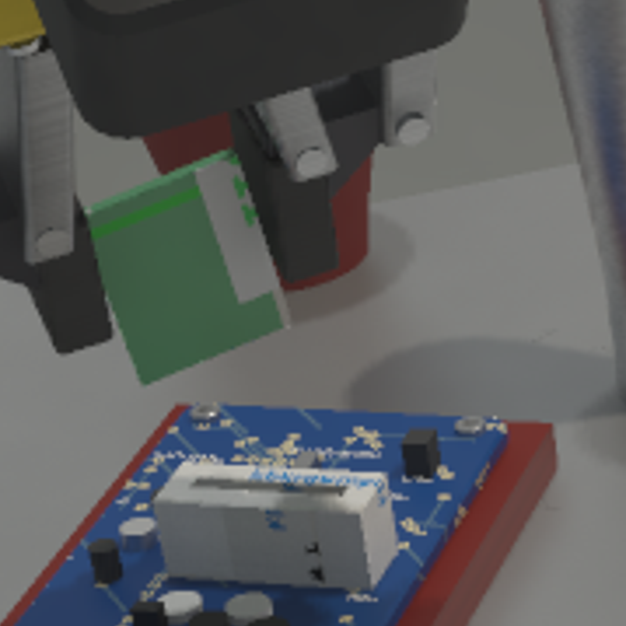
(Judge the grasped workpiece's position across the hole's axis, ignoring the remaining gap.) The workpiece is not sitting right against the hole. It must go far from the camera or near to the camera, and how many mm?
Far from the camera, by 4.0 mm.
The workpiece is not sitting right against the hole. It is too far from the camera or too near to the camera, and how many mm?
Too near to the camera, by 4.0 mm.
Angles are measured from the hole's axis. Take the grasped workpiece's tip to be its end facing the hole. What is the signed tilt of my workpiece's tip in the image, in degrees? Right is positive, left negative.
7°
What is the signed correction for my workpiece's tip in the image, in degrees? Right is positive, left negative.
-7°
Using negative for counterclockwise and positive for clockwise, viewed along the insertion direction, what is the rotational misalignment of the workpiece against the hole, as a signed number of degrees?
-37°
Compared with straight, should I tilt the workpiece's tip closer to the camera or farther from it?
Closer to the camera.
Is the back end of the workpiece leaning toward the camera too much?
Yes
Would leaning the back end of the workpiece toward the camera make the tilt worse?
Yes
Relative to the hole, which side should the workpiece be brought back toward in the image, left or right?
Right
